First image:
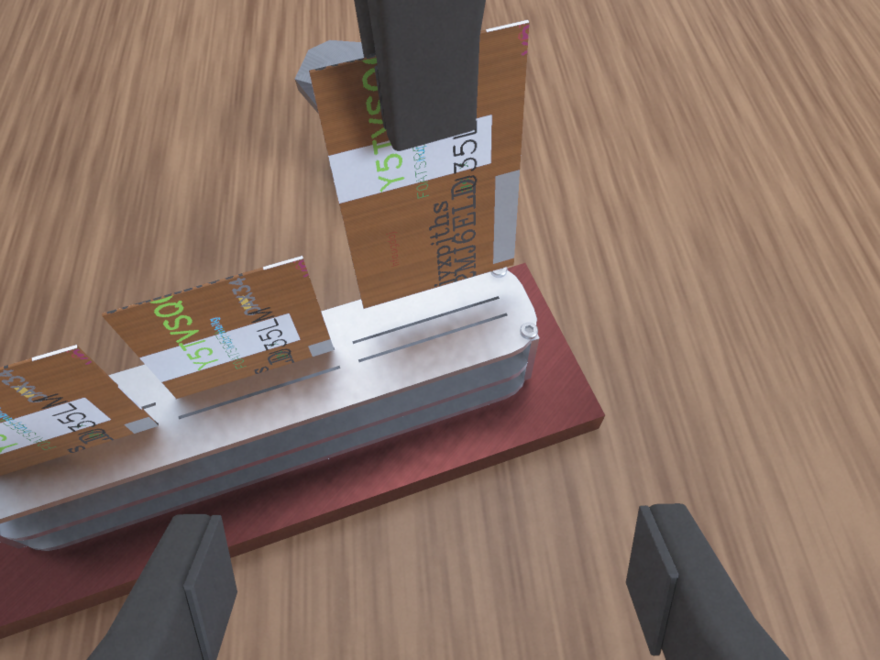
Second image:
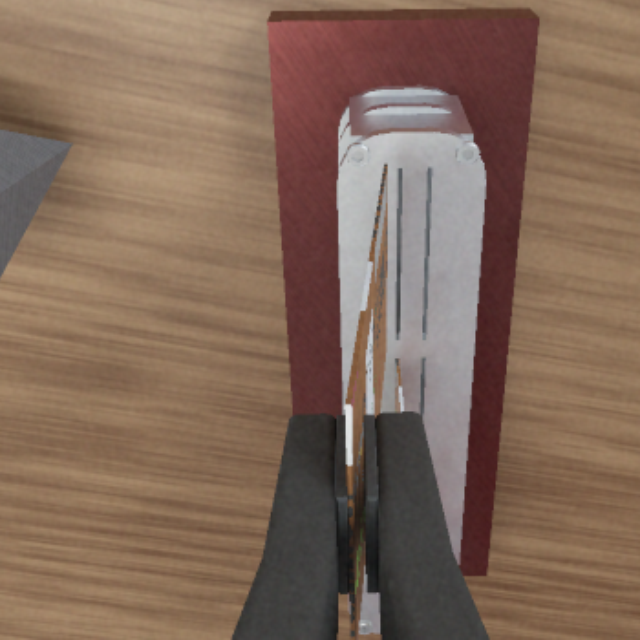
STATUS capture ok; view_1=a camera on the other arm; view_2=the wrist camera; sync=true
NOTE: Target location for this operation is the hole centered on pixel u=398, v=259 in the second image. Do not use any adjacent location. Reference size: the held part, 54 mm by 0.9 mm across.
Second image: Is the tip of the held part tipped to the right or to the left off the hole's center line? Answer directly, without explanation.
Right
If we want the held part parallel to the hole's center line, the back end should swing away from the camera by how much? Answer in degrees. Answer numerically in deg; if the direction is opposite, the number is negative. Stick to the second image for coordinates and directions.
1
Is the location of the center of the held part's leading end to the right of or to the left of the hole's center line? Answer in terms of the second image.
Left
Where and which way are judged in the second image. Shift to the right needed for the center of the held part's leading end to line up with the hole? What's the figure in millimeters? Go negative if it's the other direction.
3.5
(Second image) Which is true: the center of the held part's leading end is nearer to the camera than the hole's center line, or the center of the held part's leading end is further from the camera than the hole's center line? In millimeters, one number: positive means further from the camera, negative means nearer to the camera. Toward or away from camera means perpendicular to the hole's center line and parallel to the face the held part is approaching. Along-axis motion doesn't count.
-6.9
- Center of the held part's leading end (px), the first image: x=439, y=286
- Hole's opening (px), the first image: x=427, y=319
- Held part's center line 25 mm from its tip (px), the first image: x=435, y=233
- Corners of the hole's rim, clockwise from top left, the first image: x=355, y=340, x=495, y=296, x=496, y=299, x=355, y=343
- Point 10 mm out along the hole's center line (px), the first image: x=425, y=304
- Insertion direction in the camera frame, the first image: [0.03, 0.51, 0.86]
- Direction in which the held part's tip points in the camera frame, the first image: [0.05, 0.60, 0.80]
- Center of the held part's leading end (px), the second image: x=385, y=261
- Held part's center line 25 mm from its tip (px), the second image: x=378, y=317
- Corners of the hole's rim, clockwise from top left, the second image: x=397, y=171, x=402, y=171, x=399, y=337, x=395, y=337
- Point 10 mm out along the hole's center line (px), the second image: x=401, y=279
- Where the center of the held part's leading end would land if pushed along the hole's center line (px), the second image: x=383, y=238
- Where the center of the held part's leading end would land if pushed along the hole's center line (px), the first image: x=440, y=304
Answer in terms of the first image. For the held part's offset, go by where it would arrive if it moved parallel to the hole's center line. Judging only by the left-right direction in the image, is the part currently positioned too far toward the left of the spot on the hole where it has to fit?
No
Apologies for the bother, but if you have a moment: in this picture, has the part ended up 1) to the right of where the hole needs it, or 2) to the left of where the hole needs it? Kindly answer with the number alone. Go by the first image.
1
